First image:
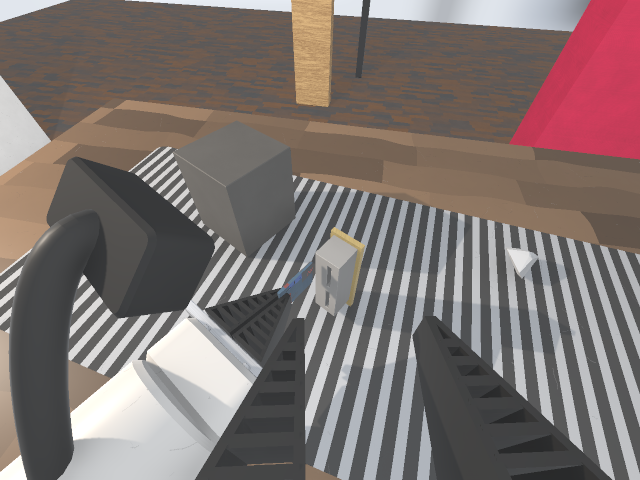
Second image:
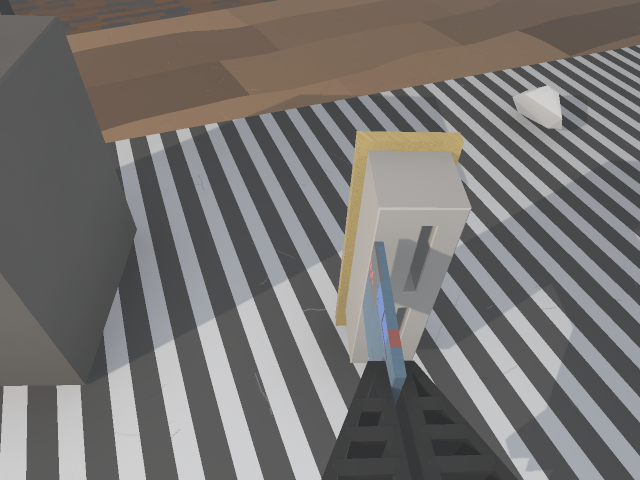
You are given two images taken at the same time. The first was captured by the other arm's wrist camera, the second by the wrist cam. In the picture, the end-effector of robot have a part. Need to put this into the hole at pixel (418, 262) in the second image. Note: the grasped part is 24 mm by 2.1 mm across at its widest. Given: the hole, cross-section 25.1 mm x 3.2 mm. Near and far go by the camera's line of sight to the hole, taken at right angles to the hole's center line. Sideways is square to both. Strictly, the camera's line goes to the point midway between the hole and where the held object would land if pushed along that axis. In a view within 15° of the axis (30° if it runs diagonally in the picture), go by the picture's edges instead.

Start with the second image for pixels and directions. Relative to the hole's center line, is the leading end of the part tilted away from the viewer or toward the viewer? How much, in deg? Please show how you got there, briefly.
Leading end at (371, 275)
20 mm back along its center line: (382, 349)
If it were straight, that would be at (382, 350)
The difference has a component of 0.5 px toward the viewer
At about 2.37 px/mm, that's 0.5 / 2.37 = 0.2 mm
Its back end leans asin(0.2 / 20) = 1° that way, so its leading end points away from the viewer
So: Away, 1°
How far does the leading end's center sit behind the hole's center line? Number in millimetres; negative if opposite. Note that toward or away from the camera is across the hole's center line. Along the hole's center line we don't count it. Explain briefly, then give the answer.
The second image: leading end at (371, 275), hole at (418, 262)
The first image: leading end at (311, 271), hole at (328, 277)
Let g be the gap along the axis, d the offset away from the second image's camera, and s the offset to the right in the second image
s ≈ -11.6 mm
In the second image it looks 0.5 mm out along the axis: 0.79 g + 0.62 d + 0.04 s = 0.5
In the first image it looks -11.5 mm across the axis (right is positive): 0.59 d + 0.81 s = -11.5
Solving: g = 4.0 mm, d = -3.6 mm
So: -3.6
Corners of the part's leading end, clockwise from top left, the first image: (310, 261), (312, 262), (312, 281), (310, 280)
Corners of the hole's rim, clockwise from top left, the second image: (422, 227), (436, 227), (415, 292), (403, 292)
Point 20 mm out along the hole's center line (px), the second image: (435, 333)
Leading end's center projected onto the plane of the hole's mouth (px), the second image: (370, 261)
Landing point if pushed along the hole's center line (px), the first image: (315, 268)
